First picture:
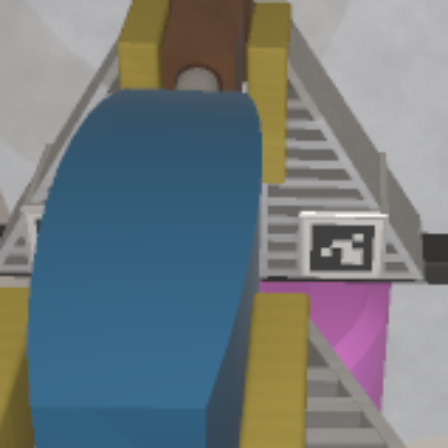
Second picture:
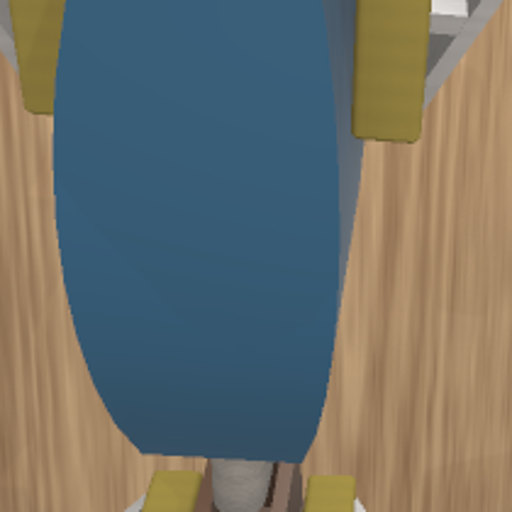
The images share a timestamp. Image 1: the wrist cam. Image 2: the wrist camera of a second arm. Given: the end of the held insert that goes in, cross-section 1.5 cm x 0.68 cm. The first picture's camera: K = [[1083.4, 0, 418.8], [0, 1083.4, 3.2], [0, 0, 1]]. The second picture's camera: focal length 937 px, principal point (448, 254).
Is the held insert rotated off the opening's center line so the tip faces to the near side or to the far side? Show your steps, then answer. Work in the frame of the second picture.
Tip at (245, 477)
50 mm back along its center line: (236, 132)
If it were straight, that would be at (216, 161)
The difference has a component of 30.7 px to the far side
At about 5.03 px/mm, that's 30.7 / 5.03 = 6.1 mm
Its tail end leans asin(6.1 / 50) = 7° that way, so its tip points to the near side
So: Near side
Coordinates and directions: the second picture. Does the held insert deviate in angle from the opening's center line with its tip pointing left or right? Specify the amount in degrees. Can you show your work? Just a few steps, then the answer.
Tip at (245, 477)
50 mm back along its center line: (236, 132)
If it were straight, that would be at (216, 161)
The difference has a component of 23.5 px right
At about 9.82 px/mm, that's 23.5 / 9.82 = 2.4 mm
Its tail end leans asin(2.4 / 50) = 3° that way, so its tip points left
So: Left, 3°
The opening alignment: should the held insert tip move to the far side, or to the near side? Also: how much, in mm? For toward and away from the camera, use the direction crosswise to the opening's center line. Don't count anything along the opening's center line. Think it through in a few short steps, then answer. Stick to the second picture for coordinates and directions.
The second picture: tip at (245, 477), opening at (246, 482)
The first picture: tip at (198, 103), opening at (199, 99)
Let g be the gap along the axis, d the offset away from the second picture's camera, and s the offset to the right in the second picture
s ≈ 0.0 mm
In the second picture it looks 0.7 mm out along the axis: 0.63 g + 0.78 d = 0.7
In the first picture it looks 0.7 mm out along the axis: 0.68 g - 0.68 d - 0.28 s = 0.7
Solving: g = 1.1 mm, d = 0.0 mm
So: 0.0 mm
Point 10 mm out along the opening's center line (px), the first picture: (191, 140)
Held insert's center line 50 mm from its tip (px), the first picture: (155, 324)
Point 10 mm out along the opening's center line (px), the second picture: (241, 432)
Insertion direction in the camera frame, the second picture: [-0.07, 0.79, 0.61]
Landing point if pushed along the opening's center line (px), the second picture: (246, 482)
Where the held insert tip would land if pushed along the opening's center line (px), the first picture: (199, 99)
